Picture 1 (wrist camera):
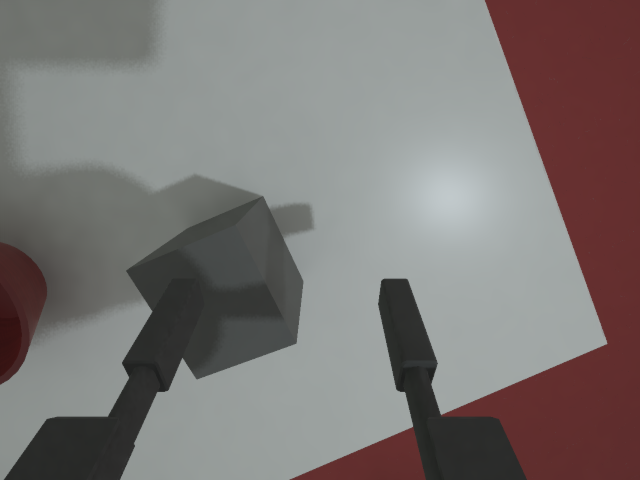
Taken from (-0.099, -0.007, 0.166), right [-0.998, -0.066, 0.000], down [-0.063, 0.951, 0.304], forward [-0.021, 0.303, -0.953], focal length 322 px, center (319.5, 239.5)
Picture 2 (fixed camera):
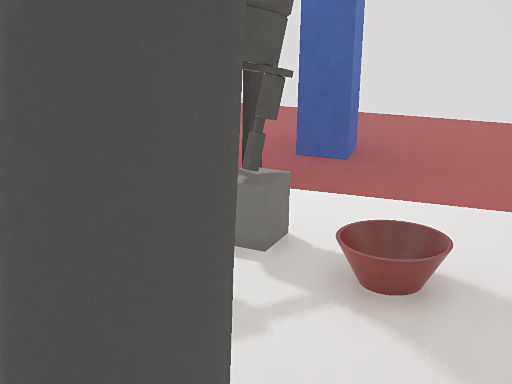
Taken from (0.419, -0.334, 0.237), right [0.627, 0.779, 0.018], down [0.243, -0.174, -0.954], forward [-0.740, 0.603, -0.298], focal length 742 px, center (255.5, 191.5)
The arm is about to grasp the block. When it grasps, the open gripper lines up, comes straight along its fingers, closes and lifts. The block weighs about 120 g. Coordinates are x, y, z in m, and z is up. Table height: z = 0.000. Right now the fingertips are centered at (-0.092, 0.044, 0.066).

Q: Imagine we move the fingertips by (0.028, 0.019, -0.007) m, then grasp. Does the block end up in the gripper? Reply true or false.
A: false

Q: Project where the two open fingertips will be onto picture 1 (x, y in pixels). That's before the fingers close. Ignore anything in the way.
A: (137, 324) and (296, 324)

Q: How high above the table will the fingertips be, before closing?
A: 0.059 m

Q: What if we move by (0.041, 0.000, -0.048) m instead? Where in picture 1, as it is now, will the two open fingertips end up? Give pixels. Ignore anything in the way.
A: (151, 241) and (278, 241)

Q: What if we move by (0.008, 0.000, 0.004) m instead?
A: (172, 295) and (356, 295)

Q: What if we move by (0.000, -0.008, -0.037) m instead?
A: (229, 237) and (367, 237)

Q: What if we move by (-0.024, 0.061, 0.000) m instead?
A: (269, 431) and (420, 431)

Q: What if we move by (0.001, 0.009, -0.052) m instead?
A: (236, 260) and (356, 260)

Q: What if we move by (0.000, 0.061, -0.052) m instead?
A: (239, 347) and (349, 347)
